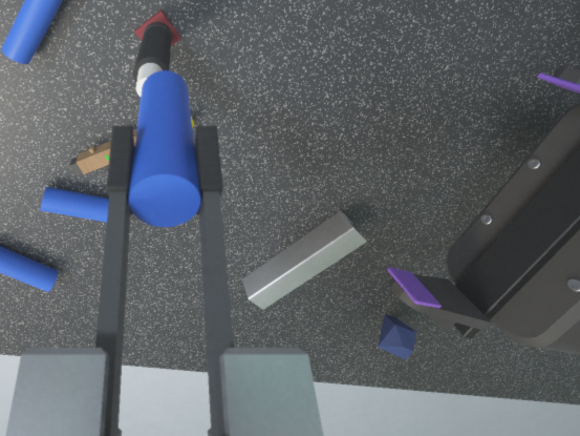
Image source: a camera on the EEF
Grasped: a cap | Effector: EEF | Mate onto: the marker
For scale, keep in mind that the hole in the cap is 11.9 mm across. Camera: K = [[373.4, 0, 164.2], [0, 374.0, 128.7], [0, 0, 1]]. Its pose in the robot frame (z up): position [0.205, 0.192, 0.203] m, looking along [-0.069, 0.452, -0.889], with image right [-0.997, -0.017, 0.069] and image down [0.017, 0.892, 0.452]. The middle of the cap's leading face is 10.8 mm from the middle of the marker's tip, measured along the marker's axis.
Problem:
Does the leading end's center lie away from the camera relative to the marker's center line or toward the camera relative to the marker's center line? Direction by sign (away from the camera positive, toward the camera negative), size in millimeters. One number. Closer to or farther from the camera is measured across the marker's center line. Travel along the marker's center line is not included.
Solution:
-9.6
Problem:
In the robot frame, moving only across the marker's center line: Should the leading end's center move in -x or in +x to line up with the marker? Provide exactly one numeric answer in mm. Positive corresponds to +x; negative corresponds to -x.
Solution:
7.1
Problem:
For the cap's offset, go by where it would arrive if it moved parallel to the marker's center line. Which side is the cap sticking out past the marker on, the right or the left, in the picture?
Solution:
right
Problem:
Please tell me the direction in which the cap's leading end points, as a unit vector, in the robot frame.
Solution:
[-0.07, -0.10, -0.99]
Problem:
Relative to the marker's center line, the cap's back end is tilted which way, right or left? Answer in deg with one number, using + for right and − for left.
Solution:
2
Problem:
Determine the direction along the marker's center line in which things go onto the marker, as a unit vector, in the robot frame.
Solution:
[-0.11, -0.08, -0.99]
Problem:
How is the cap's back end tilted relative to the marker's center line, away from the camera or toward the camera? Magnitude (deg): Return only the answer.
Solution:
away, 1°
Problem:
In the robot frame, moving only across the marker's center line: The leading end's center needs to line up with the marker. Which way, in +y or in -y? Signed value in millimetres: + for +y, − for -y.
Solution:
8.7
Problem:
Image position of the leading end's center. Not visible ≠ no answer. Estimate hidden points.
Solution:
(164, 91)
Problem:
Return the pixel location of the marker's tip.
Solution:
(146, 99)
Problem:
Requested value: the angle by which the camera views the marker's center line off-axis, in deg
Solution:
27°
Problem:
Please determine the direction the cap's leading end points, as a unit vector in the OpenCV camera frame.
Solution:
[0.00, -0.54, 0.84]
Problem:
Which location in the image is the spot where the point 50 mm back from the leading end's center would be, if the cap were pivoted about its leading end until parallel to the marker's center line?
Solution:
(156, 187)
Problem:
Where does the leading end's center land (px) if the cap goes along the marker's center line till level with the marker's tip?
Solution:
(165, 78)
